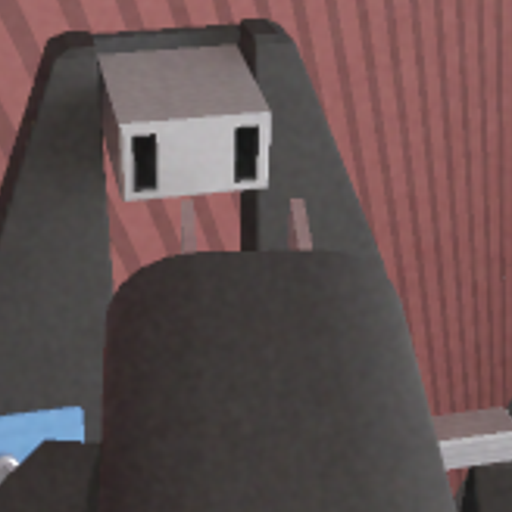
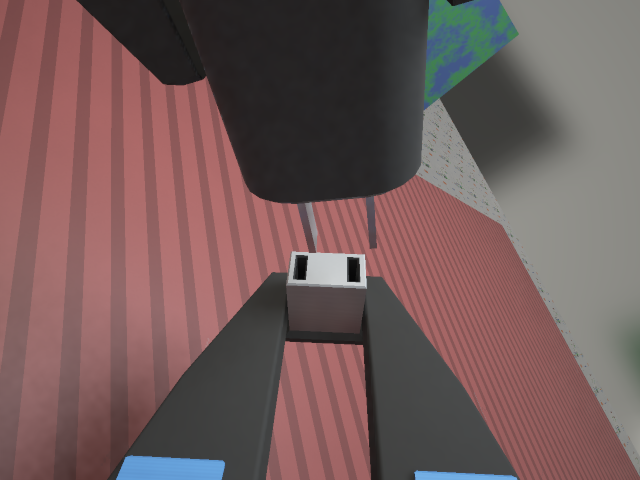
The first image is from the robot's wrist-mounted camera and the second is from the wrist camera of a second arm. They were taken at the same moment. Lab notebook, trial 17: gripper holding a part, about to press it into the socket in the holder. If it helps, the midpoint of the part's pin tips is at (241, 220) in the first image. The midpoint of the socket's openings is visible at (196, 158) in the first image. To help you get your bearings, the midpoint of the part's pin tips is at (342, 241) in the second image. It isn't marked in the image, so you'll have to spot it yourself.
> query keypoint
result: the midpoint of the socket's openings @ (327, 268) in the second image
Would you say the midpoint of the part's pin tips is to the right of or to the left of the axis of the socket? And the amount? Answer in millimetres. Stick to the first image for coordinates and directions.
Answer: Right, 2 mm
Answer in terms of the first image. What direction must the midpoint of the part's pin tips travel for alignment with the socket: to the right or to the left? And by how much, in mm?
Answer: Left, 2 mm
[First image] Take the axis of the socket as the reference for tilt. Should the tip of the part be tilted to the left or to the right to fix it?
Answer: The tip should be tilted to the left.
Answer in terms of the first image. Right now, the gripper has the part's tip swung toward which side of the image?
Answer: Right
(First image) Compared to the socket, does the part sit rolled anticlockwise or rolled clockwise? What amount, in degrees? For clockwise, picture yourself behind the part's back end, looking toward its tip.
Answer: 0 degrees
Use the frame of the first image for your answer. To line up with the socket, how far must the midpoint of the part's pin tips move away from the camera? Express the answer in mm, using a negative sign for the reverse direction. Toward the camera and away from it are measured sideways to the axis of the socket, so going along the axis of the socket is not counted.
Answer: -3
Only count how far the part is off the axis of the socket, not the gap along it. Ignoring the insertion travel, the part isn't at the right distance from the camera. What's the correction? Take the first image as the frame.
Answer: Bring it closer to the camera.
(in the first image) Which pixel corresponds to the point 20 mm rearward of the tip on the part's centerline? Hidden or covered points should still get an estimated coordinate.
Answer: (253, 327)
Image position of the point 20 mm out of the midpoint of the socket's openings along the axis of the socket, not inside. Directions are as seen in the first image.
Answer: (231, 248)
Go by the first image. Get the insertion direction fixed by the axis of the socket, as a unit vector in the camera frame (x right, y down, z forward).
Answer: [-0.22, -0.64, 0.74]
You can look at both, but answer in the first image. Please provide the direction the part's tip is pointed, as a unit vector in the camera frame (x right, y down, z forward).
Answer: [-0.06, -0.67, 0.74]
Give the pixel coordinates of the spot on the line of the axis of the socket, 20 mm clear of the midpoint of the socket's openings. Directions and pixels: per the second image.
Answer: (329, 203)
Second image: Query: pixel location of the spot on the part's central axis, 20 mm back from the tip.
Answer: (331, 164)
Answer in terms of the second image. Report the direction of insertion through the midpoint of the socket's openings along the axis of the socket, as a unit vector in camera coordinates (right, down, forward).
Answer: [-0.01, 0.71, 0.71]
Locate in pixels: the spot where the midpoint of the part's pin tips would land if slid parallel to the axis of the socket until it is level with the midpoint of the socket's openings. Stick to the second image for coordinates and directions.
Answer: (340, 275)
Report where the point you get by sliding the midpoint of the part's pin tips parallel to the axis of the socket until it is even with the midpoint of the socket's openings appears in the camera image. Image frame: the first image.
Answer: (220, 171)
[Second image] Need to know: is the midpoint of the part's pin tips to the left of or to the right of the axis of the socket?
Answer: Right
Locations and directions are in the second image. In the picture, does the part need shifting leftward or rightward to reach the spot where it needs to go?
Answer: It needs shifting leftward.
